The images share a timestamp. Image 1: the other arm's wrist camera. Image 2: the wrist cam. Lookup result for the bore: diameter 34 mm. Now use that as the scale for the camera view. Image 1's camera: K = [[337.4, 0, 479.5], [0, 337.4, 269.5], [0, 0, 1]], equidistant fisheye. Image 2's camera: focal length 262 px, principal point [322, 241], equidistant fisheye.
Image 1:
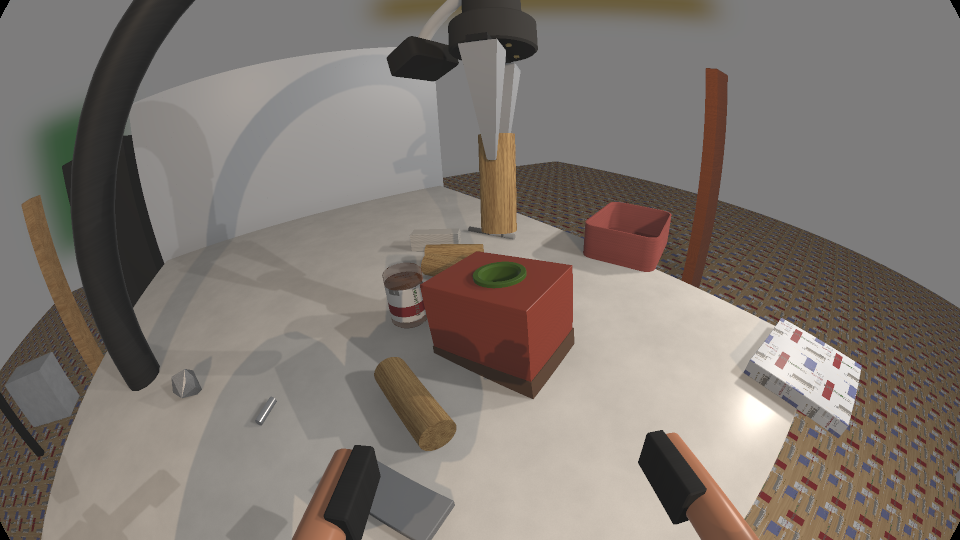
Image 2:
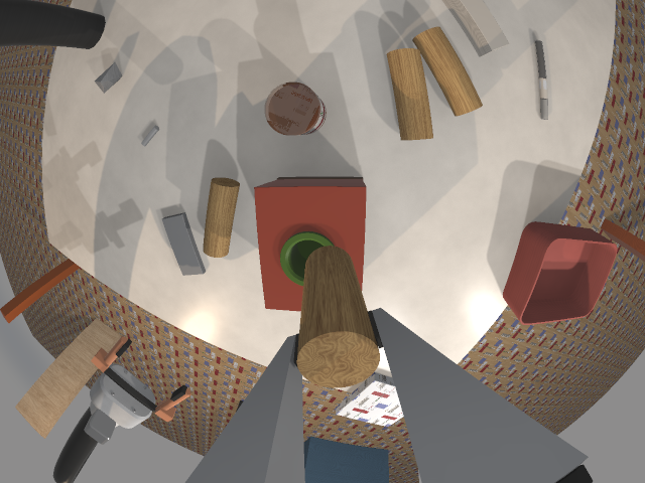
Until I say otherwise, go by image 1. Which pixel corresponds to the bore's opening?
[499, 272]

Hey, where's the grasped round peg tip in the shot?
[499, 230]

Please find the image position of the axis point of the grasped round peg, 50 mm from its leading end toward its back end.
[497, 174]

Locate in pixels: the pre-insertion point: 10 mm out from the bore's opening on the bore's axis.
[498, 261]

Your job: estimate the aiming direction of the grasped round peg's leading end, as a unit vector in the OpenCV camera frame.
[0.04, 0.95, 0.32]

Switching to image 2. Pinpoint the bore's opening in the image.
[308, 261]

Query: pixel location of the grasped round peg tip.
[329, 268]

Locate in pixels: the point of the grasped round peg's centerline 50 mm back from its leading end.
[333, 311]

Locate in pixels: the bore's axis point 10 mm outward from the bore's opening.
[306, 266]

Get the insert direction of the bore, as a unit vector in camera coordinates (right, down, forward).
[0.11, -0.31, 0.94]

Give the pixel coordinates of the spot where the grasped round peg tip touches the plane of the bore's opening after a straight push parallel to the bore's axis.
[332, 251]

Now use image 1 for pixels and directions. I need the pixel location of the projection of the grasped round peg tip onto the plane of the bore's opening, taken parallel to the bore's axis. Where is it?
[502, 262]

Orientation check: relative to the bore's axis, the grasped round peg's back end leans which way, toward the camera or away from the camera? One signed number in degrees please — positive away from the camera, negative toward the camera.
5.2

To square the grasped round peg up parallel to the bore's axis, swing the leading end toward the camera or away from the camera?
Away

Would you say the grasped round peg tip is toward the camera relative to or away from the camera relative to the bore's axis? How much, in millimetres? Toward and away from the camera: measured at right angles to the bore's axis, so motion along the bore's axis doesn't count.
Away, 20 mm

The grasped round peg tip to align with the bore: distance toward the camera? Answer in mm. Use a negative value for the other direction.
20

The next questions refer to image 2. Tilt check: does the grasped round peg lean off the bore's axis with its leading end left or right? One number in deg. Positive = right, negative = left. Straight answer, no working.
-7.2

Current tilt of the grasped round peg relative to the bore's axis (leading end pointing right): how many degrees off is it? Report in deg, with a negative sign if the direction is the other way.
-7.2
